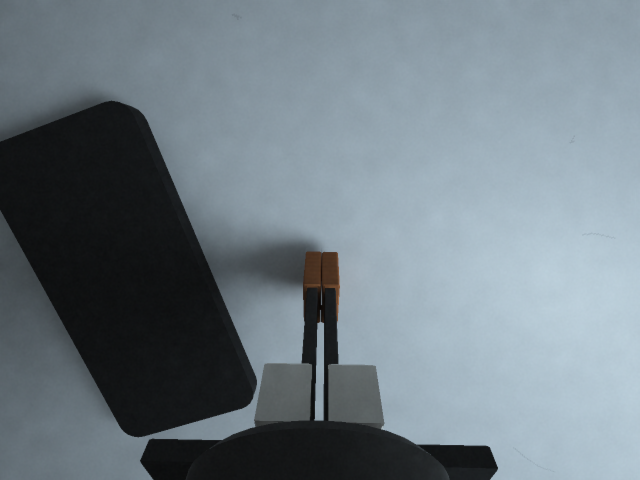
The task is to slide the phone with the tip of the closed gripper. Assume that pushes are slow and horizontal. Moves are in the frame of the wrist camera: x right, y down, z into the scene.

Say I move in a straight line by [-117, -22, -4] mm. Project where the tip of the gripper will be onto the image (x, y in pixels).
[82, 225]

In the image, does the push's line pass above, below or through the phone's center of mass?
Above it

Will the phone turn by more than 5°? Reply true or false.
true

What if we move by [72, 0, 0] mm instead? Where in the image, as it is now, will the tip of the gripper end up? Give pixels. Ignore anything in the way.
[465, 270]
